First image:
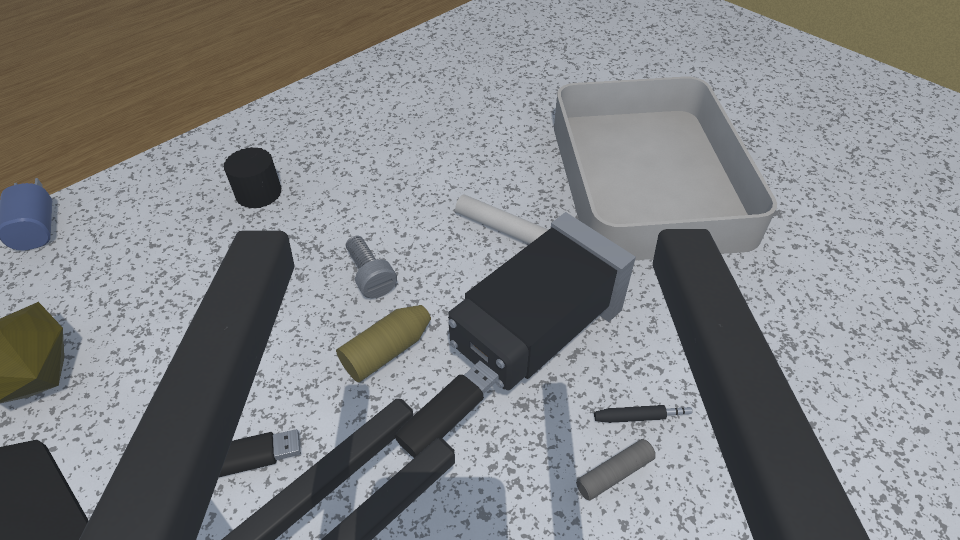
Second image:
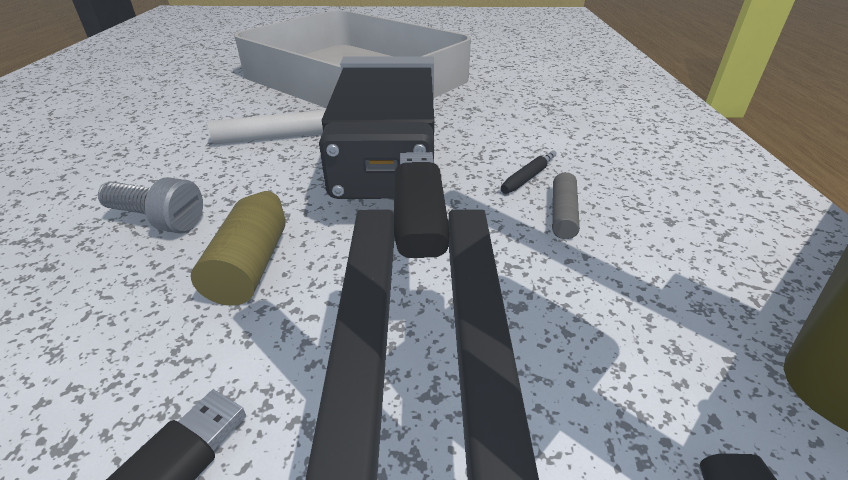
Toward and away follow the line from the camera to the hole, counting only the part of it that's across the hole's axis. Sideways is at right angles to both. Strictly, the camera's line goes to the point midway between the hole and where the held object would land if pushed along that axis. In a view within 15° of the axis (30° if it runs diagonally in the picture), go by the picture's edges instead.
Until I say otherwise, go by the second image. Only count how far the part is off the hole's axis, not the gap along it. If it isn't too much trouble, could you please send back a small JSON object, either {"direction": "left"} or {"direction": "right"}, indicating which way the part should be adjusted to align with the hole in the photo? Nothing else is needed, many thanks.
{"direction": "left"}
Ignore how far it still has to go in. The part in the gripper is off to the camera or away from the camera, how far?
To the camera, 8.3 mm.
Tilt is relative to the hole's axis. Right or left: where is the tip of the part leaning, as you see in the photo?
left
